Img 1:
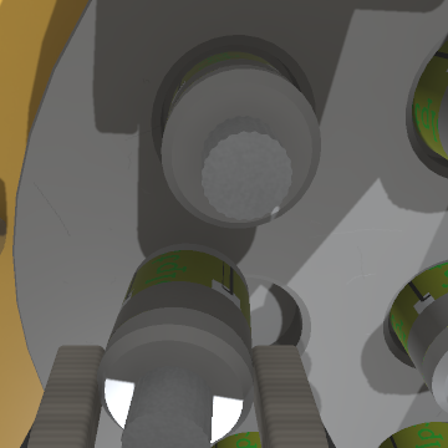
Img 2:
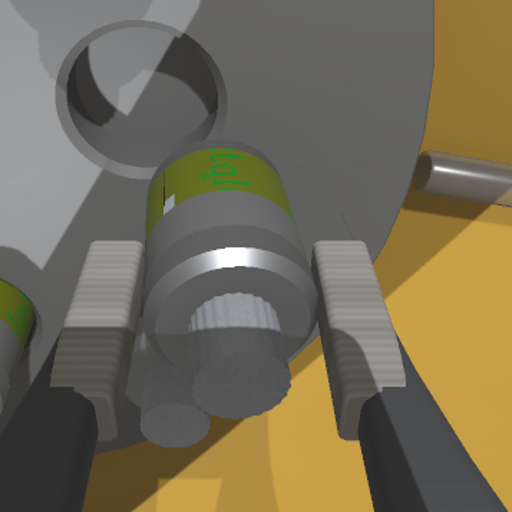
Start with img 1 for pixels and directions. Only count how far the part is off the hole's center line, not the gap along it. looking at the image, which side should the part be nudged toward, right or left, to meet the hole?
right
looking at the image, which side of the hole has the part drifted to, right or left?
left
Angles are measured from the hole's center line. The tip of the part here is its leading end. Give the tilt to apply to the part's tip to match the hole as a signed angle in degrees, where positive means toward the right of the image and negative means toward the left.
-3°
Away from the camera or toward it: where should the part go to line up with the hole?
Away from it
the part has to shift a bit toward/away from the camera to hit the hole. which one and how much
away, 18.6 mm
